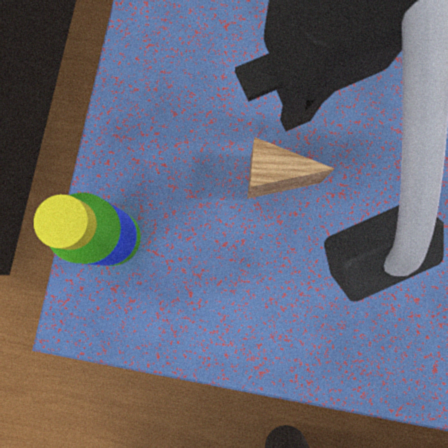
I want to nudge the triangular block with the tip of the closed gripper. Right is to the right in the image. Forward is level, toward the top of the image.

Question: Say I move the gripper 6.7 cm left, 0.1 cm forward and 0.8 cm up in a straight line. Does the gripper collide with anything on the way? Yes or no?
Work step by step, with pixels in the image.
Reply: Path of the gripper's tip: (295, 120) to (199, 114)
Height above the table: 3.0 cm to 3.8 cm
Nothing is in the way.
Answer: No
